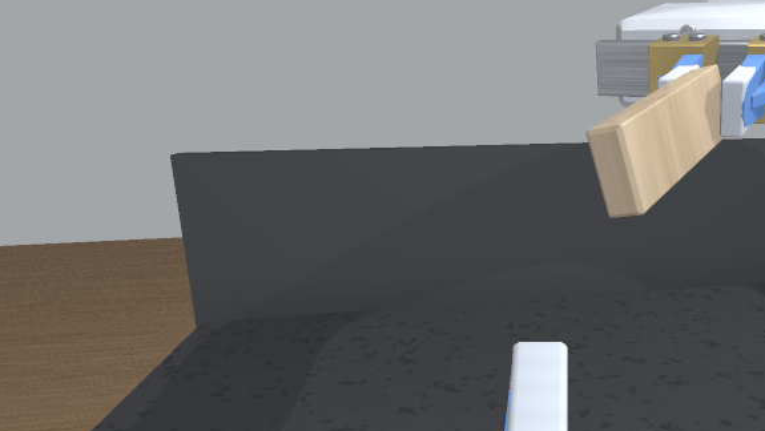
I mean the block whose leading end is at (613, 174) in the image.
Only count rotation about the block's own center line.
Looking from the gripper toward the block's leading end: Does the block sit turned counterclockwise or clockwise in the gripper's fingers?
Clockwise
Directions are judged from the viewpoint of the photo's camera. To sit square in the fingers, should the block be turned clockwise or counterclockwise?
Clockwise
